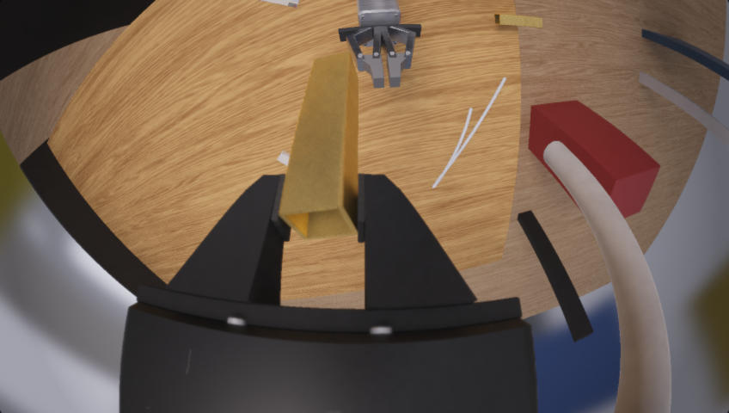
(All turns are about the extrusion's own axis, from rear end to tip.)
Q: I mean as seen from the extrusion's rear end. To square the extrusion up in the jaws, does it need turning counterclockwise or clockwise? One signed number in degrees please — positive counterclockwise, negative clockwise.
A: -13.5
